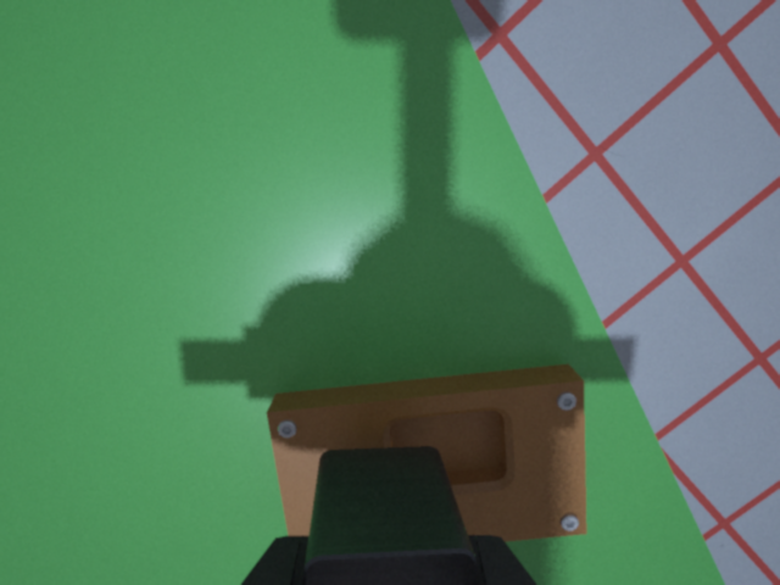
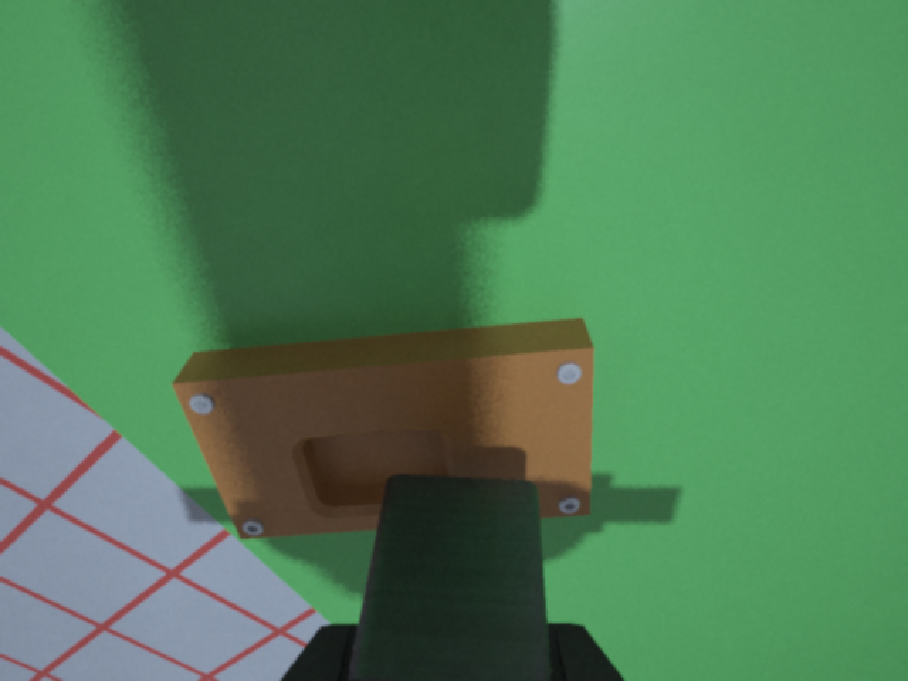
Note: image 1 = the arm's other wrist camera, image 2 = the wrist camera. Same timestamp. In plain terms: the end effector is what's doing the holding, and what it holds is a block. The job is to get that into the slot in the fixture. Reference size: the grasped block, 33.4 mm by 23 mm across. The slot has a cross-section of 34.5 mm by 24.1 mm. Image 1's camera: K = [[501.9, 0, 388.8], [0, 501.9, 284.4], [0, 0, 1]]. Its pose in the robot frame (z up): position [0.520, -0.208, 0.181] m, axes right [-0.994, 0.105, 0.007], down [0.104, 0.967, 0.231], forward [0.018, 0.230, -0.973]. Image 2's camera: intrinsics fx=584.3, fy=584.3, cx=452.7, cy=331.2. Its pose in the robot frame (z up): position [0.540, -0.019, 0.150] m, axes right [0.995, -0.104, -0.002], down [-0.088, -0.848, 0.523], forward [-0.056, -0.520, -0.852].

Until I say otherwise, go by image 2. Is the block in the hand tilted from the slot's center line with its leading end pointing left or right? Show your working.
Leading end at [461, 508]
30 mm back along its center line: [453, 642]
If it were straight, that would be at [463, 636]
The difference has a component of 8.9 px left
At about 5.4 px/mm, that's 8.9 / 5.4 = 1.6 mm
Its rear end leans asin(1.6 / 30) = 3° that way, so its leading end points right
So: Right
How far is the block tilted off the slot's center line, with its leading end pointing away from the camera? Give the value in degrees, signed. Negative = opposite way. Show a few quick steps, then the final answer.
Leading end at [461, 508]
30 mm back along its center line: [453, 642]
If it were straight, that would be at [463, 636]
The difference has a component of 7.3 px away from the camera
At about 3.14 px/mm, that's 7.3 / 3.14 = 2.3 mm
Its rear end leans asin(2.3 / 30) = 4° that way, so its leading end points towards the camera
So: -4
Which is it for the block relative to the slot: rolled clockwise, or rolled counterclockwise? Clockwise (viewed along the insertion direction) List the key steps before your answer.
Across its leading end, its midline runs from [391, 505] to [532, 512]
Matched to the slot, that would run from [392, 509] to [532, 507]
So it's rolled about 6° clockwise
So: Clockwise
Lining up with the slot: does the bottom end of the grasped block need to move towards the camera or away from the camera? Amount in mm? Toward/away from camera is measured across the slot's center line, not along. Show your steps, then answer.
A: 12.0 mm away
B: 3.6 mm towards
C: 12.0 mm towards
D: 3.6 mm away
Image 2: leading end at [461, 508], slot at [377, 475]
Image 1: leading end at [380, 485], slot at [449, 454]
Let g be the gap along the axis, d the offset away from image 2's camera, and s the offset to the right in image 2
s ≈ 20.5 mm
In image 2 it looks 4.8 mm out along the axis: 0.72 g + 0.69 d - 0.07 s = 4.8
In image 1 it looks 4.3 mm out along the axis: 0.54 g - 0.8 d - 0.25 s = 4.3
Solving: g = 12.1 mm, d = -3.6 mm
So: D
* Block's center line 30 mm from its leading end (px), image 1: [387, 561]
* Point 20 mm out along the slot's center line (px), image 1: [459, 497]
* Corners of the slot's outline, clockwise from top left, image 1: [388, 423], [505, 412], [509, 484], [396, 494]
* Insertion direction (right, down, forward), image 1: [-0.01, -0.23, 0.97]
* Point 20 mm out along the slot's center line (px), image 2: [366, 543]
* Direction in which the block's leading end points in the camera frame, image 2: [0.06, -0.58, 0.81]
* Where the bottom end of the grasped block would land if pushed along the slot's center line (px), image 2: [461, 470]
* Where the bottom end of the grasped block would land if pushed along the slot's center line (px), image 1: [380, 460]
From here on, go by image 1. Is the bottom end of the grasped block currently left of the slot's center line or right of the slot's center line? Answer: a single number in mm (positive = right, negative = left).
-20.8
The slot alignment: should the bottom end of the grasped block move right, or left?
Right
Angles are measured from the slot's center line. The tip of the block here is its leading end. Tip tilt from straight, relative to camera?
4° away from the camera.
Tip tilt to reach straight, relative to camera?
4° toward the camera.
